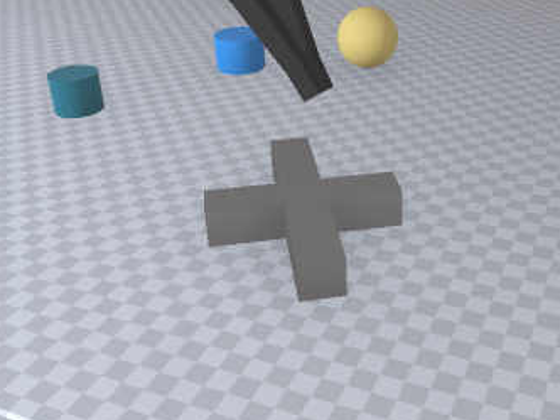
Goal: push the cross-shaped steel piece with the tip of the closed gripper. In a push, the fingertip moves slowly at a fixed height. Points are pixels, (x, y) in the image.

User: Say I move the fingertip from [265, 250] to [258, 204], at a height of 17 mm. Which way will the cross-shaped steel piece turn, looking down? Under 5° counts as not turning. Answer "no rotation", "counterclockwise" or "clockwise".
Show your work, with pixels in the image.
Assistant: In the image, it goes mostly up.
The center of mass is at [303, 208]. Projected to the push's height, it's at [303, 201].
The push's line passes left of the center of mass.
Pushing up, left of the center of mass, turns it clockwise.
Answer: clockwise
